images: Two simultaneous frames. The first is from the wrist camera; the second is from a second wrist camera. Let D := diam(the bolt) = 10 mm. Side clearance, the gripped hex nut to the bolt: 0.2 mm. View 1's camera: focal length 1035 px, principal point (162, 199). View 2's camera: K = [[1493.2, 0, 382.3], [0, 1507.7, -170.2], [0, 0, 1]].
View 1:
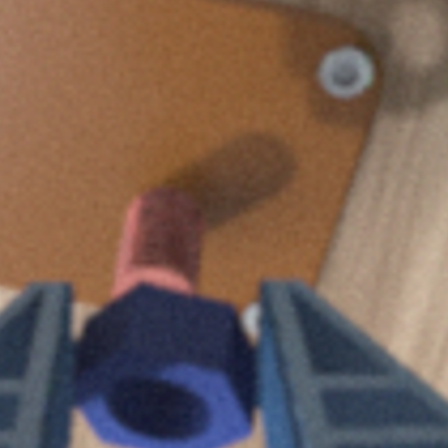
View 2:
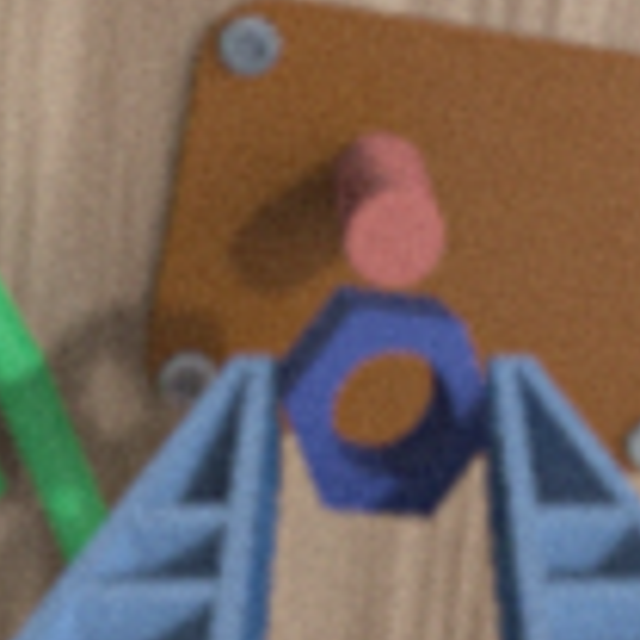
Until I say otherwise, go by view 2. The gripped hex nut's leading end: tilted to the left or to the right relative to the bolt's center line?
left
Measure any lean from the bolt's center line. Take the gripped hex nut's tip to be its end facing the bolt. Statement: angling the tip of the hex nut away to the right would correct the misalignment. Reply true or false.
true
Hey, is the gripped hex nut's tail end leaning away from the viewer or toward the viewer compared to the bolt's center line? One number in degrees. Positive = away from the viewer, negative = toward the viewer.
-10
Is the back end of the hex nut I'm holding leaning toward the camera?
Yes.
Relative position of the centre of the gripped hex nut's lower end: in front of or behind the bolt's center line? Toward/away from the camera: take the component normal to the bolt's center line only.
behind
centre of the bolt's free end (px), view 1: (154, 300)
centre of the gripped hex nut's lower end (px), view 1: (174, 339)
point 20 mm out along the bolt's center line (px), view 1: (136, 426)
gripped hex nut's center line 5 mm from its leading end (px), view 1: (164, 380)
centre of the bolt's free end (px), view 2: (394, 241)
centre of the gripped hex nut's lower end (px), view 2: (373, 383)
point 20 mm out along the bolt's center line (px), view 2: (418, 339)
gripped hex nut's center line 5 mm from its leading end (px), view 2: (385, 401)
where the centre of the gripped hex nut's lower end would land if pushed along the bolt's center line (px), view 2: (360, 308)
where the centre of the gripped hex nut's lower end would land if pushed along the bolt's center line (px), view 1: (183, 254)
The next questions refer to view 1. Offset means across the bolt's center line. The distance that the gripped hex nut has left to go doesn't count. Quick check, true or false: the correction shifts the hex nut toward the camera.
False
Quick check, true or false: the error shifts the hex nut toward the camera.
True
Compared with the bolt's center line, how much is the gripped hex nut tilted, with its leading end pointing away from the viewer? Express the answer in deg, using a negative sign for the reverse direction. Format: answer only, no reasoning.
-12
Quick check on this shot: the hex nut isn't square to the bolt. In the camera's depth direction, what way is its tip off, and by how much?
Toward the camera, 12°
